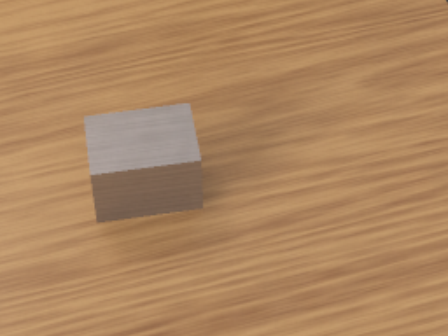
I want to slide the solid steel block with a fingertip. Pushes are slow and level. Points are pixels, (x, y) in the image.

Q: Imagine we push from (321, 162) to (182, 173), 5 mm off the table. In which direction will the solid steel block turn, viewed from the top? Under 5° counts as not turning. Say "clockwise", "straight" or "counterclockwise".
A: straight
